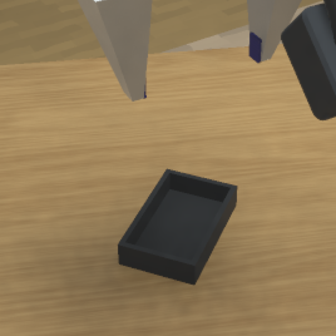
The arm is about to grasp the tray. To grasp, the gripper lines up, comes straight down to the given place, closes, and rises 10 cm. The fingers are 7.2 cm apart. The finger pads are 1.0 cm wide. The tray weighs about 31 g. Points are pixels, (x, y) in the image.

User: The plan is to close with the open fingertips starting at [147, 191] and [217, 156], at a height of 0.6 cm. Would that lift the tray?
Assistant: No.
